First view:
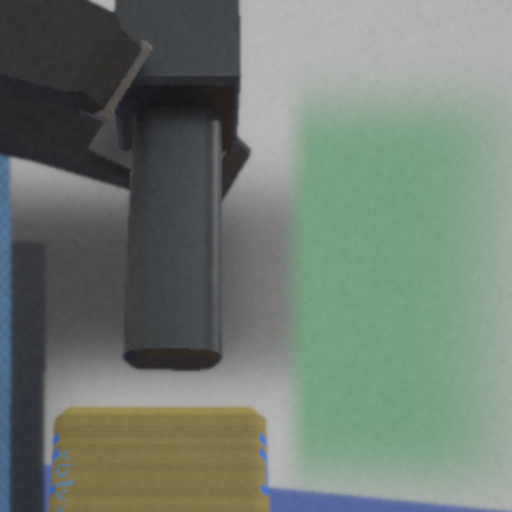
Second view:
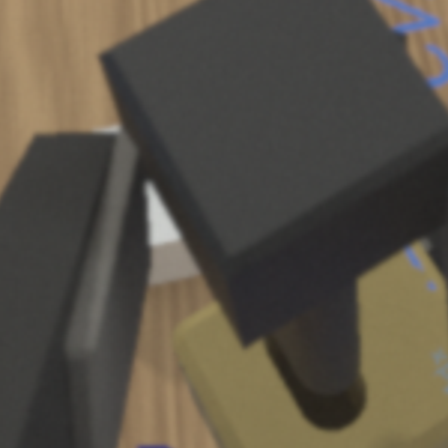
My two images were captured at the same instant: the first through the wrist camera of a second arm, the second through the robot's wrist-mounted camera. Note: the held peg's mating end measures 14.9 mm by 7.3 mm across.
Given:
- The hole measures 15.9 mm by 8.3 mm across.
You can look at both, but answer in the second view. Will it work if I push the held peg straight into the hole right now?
Yes. It's lined up and straight, so guide it straight in.
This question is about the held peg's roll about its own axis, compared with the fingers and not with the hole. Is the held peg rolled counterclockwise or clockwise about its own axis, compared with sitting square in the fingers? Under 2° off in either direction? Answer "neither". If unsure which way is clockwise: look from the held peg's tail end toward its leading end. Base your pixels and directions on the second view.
counterclockwise
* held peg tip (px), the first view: x=172, y=363
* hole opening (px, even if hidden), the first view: x=169, y=445
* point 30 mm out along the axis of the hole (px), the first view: x=172, y=260
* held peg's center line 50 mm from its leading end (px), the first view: x=177, y=92
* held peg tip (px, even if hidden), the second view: x=310, y=331
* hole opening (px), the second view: x=314, y=364
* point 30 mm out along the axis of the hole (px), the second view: x=305, y=283
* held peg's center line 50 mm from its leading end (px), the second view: x=286, y=159
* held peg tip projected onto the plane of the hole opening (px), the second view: x=313, y=362
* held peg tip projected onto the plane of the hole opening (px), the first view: x=171, y=445
